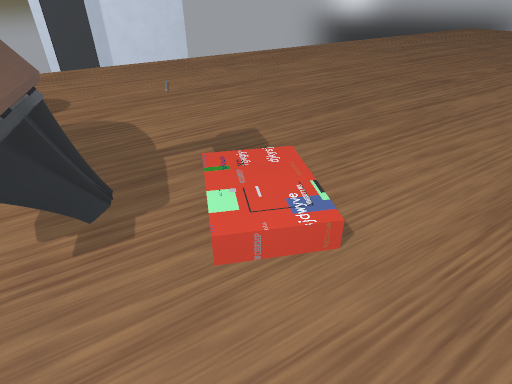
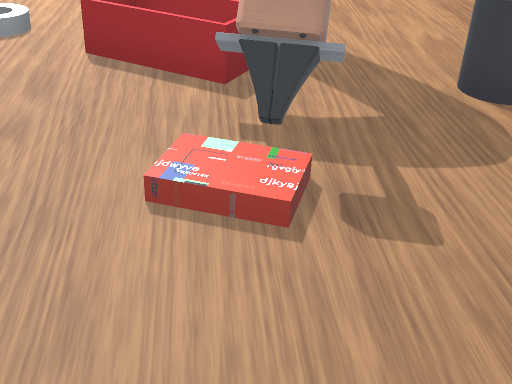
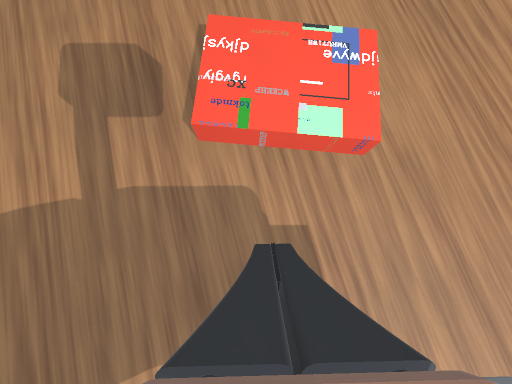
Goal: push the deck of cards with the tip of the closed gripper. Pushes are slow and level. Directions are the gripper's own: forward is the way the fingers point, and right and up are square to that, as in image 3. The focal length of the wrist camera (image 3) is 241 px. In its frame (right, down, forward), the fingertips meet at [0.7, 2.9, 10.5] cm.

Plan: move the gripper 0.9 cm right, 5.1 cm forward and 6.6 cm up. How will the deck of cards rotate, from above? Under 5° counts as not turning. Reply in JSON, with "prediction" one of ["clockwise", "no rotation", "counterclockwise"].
{"prediction": "no rotation"}
